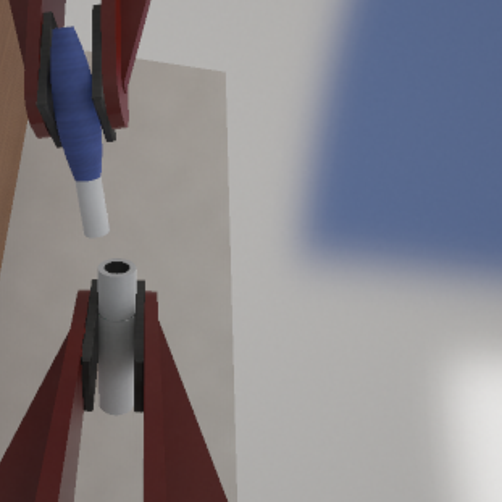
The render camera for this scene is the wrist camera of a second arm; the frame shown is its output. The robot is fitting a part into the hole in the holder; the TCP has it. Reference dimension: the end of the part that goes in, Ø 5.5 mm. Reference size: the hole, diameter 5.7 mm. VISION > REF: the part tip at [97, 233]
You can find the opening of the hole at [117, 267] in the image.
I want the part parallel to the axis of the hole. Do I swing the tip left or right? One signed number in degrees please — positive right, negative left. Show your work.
Tip at [97, 233]
30 mm back along its center line: [74, 94]
If it were straight, that would be at [95, 94]
The difference has a component of 22.2 px left
At about 5.04 px/mm, that's 22.2 / 5.04 = 4.4 mm
Its tail end leans asin(4.4 / 30) = 8° that way, so its tip points right
=> -8

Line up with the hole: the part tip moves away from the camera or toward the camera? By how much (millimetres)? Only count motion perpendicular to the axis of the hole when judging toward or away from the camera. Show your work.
Tip at [97, 233], hole at [117, 267]
Gap along the axis ≈ 8.5 mm
Pushed straight in, it lands at [97, 268]
Its miss has a component of 0.8 px toward the camera
Scale that way ≈ 2.23 px/mm
Offset = 0.8 / 2.23 = 0.4 mm
=> 0.4 mm away
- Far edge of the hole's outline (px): [116, 261]
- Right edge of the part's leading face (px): [109, 231]
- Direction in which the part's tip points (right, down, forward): [0.14, 0.96, 0.25]
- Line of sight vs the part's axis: 70°
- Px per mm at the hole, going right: 4.6
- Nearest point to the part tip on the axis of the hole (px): [117, 232]
